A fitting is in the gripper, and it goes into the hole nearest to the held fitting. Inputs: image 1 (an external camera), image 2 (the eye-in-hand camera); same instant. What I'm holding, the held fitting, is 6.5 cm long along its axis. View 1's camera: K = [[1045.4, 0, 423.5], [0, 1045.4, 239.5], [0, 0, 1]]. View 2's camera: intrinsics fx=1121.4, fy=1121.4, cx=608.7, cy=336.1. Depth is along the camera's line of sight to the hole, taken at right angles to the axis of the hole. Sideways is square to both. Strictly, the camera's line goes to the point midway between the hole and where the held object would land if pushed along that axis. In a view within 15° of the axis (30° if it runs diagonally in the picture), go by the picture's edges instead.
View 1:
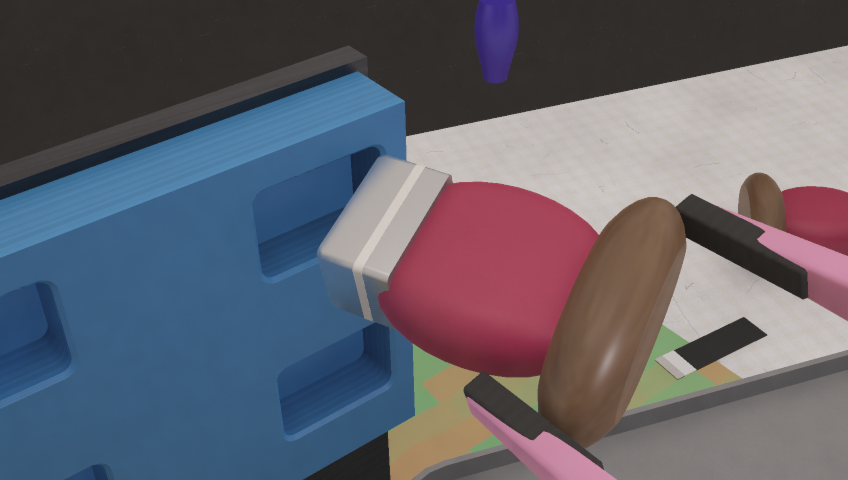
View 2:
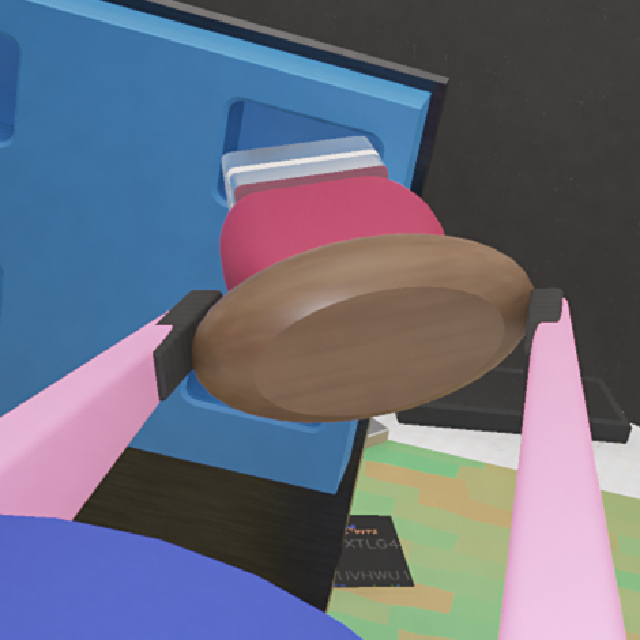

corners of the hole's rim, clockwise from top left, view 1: (253, 197), (382, 144), (386, 228), (265, 283)
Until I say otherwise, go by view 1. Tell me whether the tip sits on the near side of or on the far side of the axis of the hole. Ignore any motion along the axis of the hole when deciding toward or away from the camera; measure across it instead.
far side
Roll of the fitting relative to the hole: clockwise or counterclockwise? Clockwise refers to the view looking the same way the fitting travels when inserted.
counterclockwise
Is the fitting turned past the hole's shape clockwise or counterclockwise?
counterclockwise
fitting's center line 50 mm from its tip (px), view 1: (578, 305)
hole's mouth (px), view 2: (297, 170)
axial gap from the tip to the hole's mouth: 8 mm
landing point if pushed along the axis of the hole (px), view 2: (308, 175)
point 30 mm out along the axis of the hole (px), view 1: (407, 282)
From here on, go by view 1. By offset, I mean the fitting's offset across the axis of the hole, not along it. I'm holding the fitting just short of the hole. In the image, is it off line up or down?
up
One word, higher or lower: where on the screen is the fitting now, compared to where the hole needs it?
higher
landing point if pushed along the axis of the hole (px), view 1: (334, 211)
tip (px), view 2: (299, 185)
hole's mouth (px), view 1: (324, 214)
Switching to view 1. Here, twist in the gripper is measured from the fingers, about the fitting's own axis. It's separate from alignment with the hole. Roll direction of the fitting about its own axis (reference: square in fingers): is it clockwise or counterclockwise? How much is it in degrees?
clockwise, 2 deg
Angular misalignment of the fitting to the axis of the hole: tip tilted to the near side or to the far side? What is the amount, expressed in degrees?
near side, 19 deg
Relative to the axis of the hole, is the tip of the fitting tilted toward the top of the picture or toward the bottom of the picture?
down
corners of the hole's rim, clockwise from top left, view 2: (229, 98), (382, 140), (361, 238), (213, 199)
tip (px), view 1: (355, 228)
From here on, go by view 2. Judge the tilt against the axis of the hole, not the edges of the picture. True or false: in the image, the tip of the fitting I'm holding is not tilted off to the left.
False
